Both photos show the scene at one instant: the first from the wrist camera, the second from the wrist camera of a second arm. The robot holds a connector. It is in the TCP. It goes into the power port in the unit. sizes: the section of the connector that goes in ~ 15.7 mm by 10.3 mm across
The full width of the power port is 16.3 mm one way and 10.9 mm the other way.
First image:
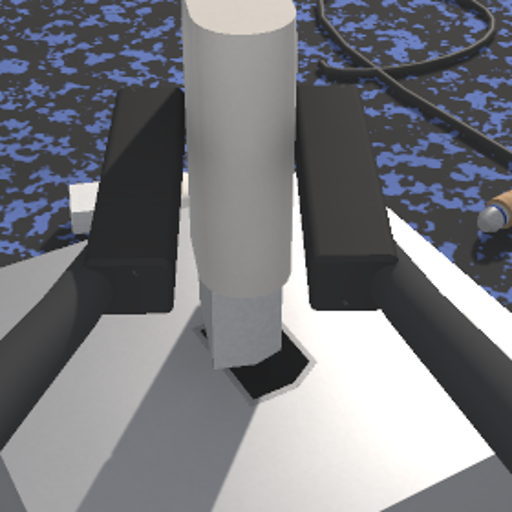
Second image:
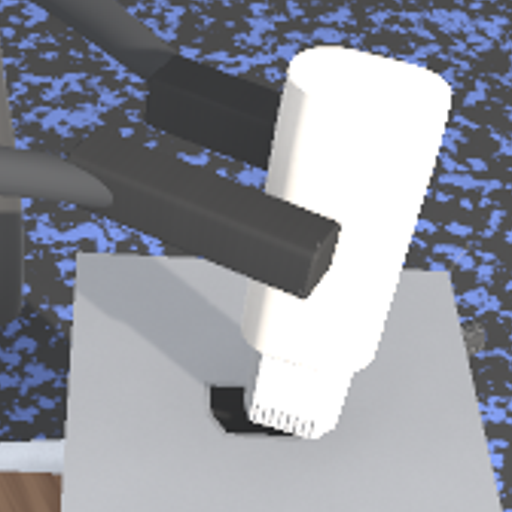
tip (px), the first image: (240, 329)
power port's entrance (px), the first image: (257, 350)
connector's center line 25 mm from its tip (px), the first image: (239, 193)
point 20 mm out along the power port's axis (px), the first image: (258, 243)
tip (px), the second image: (289, 410)
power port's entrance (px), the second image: (259, 411)
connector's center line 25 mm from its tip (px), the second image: (320, 282)
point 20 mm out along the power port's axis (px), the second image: (280, 312)
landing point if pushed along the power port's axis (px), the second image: (289, 411)
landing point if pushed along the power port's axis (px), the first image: (240, 331)
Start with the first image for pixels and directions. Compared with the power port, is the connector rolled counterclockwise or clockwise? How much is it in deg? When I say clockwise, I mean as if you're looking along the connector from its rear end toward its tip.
20° clockwise
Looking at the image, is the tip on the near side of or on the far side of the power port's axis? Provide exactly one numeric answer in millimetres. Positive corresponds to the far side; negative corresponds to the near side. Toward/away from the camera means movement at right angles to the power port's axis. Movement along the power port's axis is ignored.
+4
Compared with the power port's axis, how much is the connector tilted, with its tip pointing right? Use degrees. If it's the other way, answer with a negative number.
0
